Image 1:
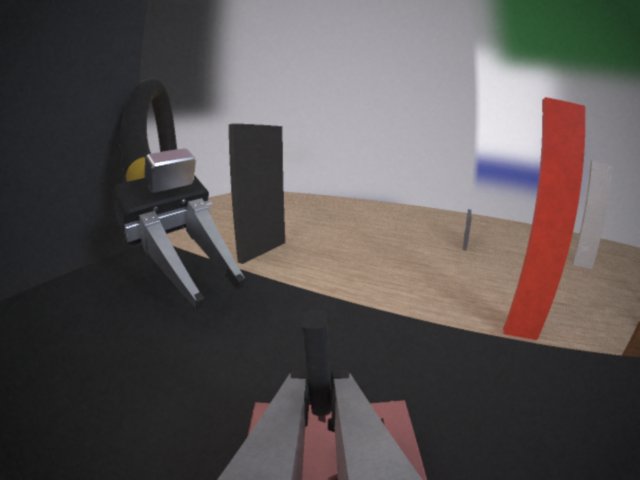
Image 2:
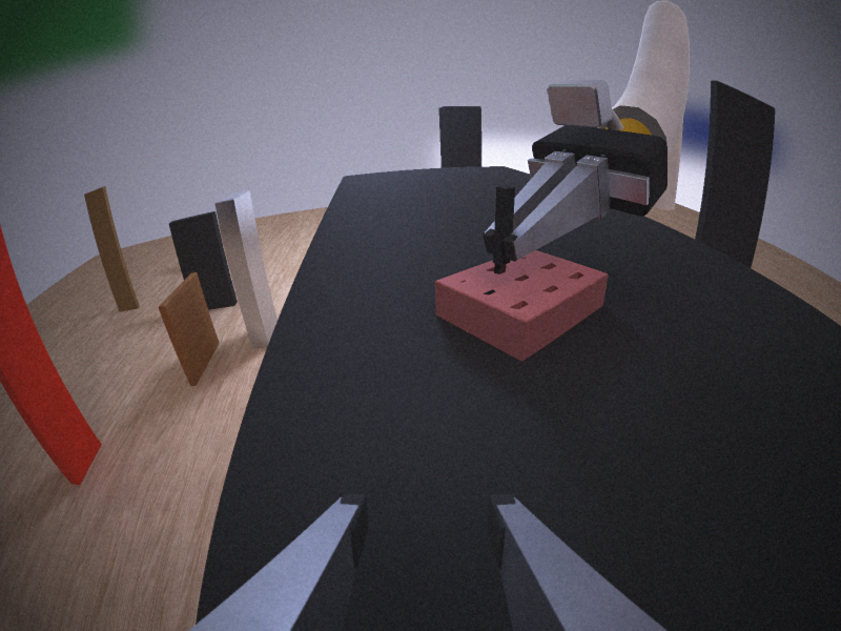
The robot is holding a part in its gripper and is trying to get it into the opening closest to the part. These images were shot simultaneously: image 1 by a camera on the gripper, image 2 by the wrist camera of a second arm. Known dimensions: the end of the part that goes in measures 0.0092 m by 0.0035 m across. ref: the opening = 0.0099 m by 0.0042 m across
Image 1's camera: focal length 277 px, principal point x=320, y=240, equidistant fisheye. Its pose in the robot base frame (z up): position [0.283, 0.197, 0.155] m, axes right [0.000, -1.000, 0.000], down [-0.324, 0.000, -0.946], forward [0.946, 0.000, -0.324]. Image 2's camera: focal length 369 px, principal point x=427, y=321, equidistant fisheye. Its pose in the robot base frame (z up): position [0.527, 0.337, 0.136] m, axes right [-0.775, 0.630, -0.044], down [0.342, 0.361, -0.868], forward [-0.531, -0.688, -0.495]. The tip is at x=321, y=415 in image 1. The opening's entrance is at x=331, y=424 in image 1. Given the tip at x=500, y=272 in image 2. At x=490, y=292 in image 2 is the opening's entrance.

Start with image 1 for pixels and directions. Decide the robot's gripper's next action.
Tilt the part's rear end 3° to the right, pivoting on its tip. Shift the part 4.7 mm to the right and 4.3 mm away from the viewer. Then push it straight in.
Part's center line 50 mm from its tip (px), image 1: x=315, y=330
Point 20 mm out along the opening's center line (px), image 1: x=332, y=401
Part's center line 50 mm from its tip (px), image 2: x=505, y=194
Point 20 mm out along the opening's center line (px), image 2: x=490, y=263
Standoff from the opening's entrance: 14.5 mm
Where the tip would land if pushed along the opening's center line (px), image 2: x=499, y=292
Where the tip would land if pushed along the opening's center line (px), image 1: x=321, y=431
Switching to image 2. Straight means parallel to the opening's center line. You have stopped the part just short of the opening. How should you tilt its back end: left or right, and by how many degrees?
Left, 2°
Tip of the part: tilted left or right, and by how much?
Left by 2°
